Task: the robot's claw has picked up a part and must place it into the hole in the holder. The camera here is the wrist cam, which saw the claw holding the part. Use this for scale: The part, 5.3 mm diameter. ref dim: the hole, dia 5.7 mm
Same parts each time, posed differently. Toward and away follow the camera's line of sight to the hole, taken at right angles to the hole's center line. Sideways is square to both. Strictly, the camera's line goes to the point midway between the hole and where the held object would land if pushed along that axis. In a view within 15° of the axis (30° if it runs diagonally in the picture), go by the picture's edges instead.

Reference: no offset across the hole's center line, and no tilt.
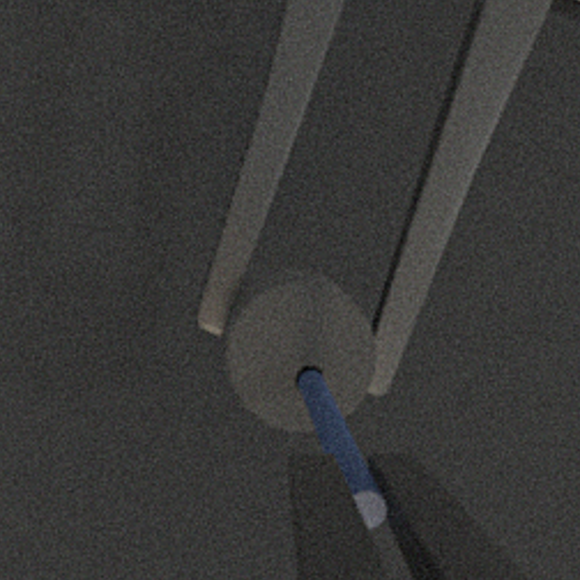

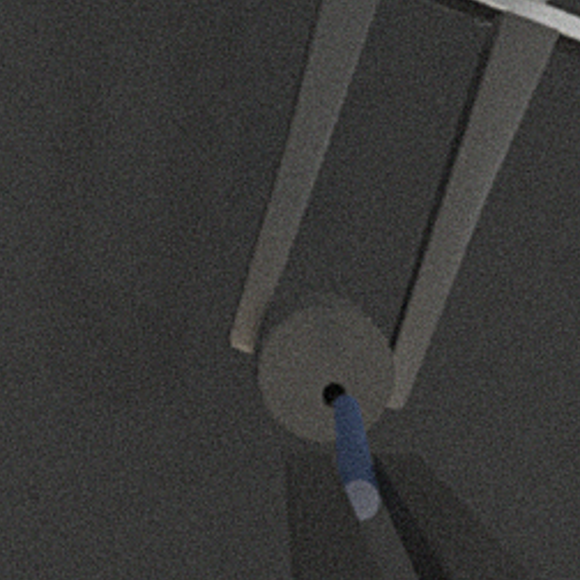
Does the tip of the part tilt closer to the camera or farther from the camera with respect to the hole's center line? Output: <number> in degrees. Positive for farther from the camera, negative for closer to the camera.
9

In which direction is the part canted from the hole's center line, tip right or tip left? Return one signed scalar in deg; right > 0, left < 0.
4

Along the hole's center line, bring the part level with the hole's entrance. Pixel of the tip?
(331, 380)

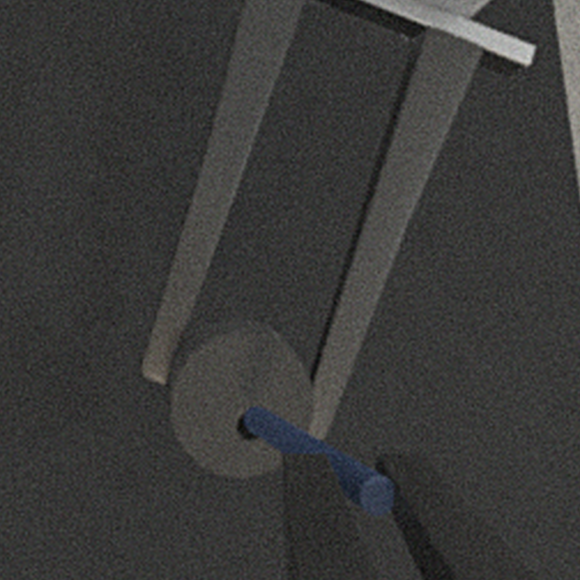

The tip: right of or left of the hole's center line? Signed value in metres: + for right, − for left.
0.0018

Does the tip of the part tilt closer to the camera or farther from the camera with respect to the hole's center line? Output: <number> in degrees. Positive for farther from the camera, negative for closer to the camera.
3

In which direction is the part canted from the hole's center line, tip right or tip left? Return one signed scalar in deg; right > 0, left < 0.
-11

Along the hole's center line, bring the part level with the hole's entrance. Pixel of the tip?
(251, 404)

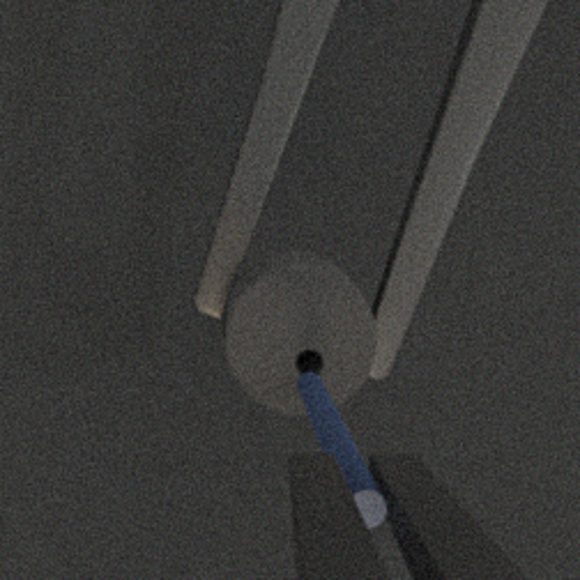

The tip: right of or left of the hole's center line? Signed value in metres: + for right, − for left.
-0.0016

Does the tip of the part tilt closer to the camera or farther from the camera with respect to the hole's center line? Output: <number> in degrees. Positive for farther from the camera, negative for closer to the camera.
2

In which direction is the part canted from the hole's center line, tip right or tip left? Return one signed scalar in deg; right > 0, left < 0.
-1

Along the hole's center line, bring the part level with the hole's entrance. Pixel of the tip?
(309, 384)

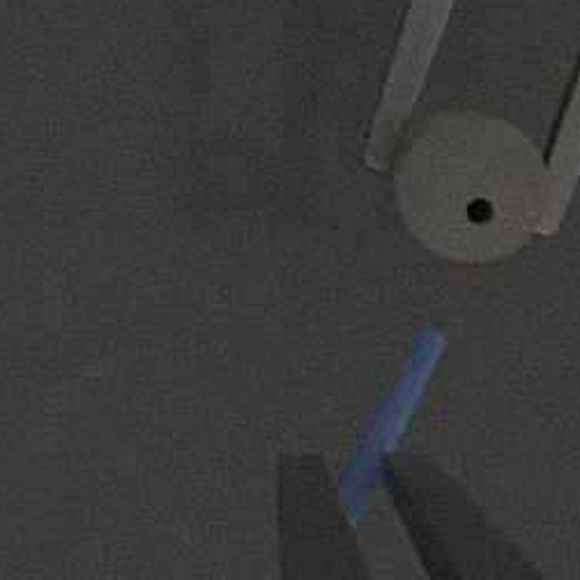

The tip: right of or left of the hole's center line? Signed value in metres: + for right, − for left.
-0.0113

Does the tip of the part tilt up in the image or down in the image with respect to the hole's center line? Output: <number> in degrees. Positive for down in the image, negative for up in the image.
-9

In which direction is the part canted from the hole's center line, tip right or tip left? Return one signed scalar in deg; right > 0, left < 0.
19

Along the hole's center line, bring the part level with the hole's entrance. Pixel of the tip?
(422, 323)

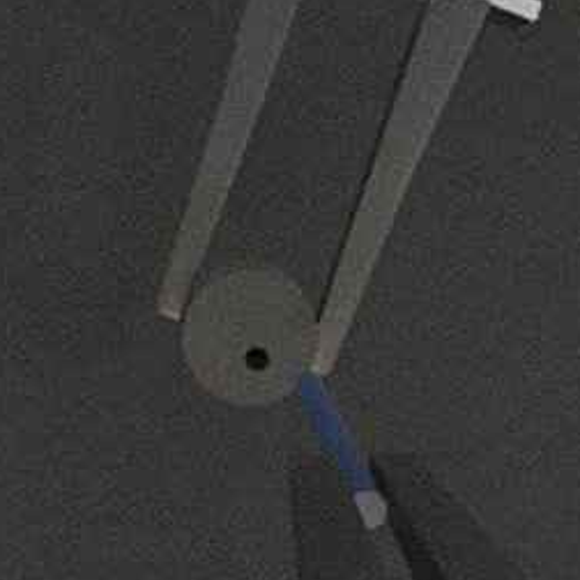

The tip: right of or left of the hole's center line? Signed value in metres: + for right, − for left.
0.0087

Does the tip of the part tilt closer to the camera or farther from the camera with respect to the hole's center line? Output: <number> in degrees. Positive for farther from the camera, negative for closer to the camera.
0

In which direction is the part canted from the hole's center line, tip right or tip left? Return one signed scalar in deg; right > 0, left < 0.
-1

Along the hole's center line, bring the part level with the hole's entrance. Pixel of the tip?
(296, 356)
